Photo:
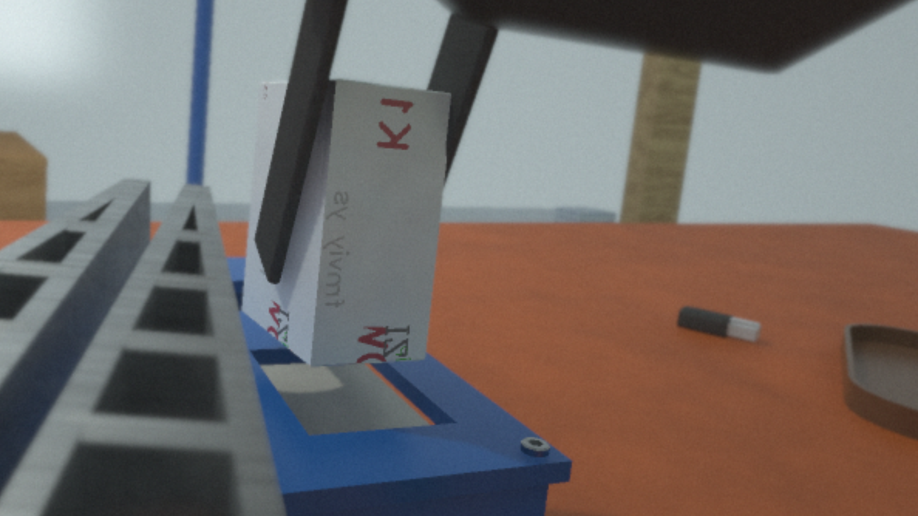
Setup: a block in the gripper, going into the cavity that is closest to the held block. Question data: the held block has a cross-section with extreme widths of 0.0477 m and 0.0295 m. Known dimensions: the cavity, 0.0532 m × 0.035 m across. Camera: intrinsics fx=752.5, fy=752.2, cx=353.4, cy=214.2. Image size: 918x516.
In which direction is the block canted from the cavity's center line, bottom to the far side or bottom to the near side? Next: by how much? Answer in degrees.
near side, 2°

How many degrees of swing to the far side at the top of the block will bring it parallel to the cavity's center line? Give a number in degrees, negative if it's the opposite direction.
-2

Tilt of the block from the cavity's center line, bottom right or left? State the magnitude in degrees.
0°

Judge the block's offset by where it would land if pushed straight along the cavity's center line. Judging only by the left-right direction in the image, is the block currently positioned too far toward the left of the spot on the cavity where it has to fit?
Yes

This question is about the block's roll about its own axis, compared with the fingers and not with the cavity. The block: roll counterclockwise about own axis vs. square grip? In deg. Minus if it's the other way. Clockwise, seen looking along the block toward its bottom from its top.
5

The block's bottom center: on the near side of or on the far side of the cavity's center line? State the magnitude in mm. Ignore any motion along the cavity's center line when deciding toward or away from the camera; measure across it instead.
far side, 6.7 mm

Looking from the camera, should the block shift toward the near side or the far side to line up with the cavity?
Near side

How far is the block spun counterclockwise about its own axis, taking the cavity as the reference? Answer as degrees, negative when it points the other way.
5

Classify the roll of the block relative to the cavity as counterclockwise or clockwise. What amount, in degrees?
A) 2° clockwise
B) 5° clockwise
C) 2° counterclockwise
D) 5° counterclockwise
D
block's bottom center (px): (326, 334)
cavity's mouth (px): (343, 382)
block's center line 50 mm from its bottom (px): (344, 138)
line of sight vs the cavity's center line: 69°
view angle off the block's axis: 75°
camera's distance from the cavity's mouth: 19.1 cm
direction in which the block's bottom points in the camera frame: [-0.09, 0.99, 0.11]
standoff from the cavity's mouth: 9.8 mm
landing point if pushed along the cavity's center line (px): (323, 371)
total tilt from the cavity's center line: 2°
